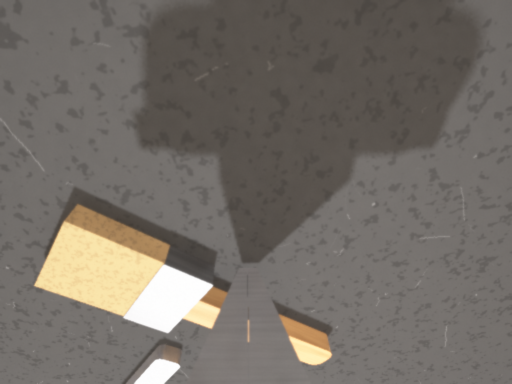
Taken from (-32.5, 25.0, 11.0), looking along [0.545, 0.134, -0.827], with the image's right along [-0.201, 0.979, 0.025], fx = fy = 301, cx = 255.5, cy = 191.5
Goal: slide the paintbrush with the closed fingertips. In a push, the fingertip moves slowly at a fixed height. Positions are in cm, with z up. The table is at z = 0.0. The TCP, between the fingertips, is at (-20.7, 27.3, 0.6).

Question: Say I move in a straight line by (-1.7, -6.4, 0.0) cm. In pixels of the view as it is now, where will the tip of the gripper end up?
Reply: (115, 231)

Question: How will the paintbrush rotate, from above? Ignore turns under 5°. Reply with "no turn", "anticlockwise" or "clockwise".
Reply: no turn
